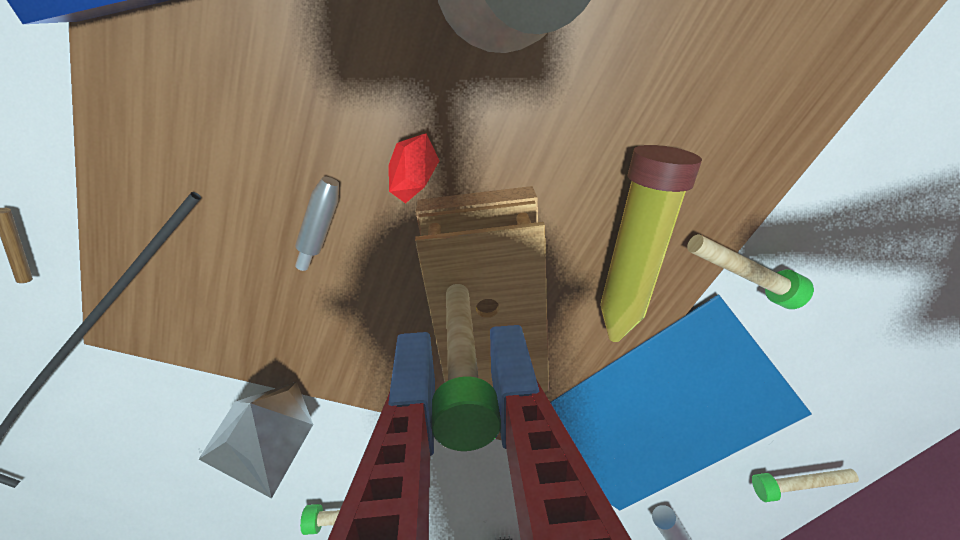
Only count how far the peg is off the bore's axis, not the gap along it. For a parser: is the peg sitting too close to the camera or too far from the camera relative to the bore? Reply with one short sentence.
It is too close to the camera.
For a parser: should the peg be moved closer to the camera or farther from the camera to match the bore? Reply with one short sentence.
It should be moved farther from the camera.
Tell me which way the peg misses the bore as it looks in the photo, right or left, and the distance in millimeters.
Left, 11 millimeters
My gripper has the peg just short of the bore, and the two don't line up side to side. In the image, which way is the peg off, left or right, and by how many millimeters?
Left, 11 mm
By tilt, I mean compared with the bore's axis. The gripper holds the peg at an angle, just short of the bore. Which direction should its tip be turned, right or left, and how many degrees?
Right, 2 degrees
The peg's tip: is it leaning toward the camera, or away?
away
